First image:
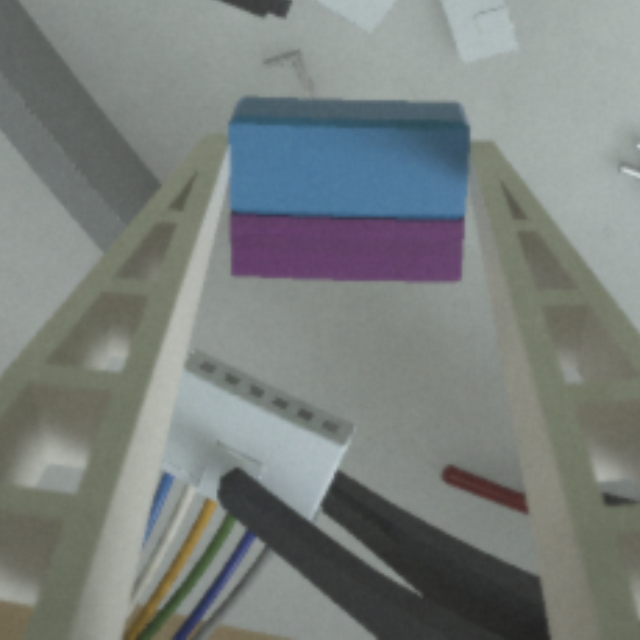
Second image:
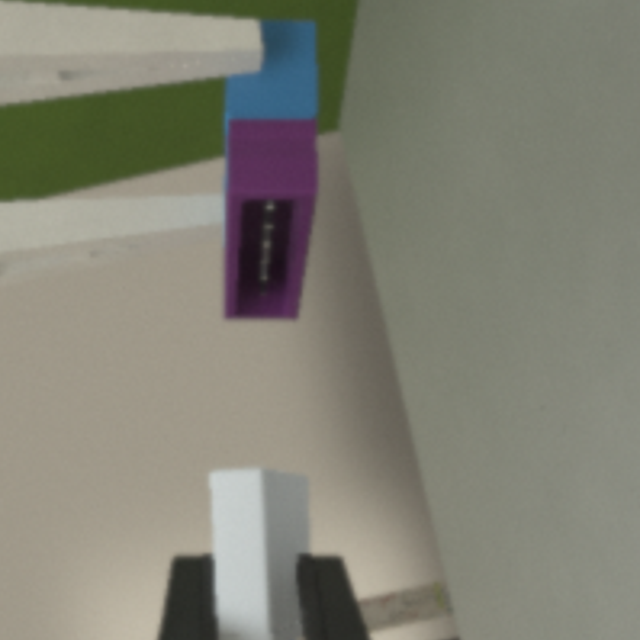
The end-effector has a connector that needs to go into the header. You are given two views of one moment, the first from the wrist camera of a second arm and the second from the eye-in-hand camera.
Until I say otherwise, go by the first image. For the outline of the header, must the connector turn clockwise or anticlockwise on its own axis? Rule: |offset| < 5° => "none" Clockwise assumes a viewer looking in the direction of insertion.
Clockwise
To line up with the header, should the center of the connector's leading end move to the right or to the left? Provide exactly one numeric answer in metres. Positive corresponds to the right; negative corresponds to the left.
0.0114
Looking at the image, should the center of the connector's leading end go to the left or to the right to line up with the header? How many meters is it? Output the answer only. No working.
Right, 0.0114 m
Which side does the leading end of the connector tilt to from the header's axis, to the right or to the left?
Right
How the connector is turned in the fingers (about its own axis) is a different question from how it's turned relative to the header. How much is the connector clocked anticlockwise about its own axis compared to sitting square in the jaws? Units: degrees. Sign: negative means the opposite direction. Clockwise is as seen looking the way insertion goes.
16
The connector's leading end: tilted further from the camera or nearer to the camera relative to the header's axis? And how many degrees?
Nearer, 4°
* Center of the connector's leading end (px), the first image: [268, 397]
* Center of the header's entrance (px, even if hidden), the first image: [346, 265]
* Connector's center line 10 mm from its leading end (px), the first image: [250, 441]
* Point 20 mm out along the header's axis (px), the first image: [343, 378]
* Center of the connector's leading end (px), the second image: [262, 473]
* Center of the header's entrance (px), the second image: [266, 263]
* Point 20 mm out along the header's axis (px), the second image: [267, 409]
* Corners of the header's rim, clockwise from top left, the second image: [241, 199], [303, 200], [287, 316], [235, 316]
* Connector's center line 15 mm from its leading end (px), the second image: [267, 587]
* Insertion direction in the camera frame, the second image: [0.01, -0.97, 0.26]
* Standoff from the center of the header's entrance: 0.0241 m
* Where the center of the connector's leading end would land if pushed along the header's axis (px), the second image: [262, 306]
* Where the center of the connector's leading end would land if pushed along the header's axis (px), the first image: [266, 262]
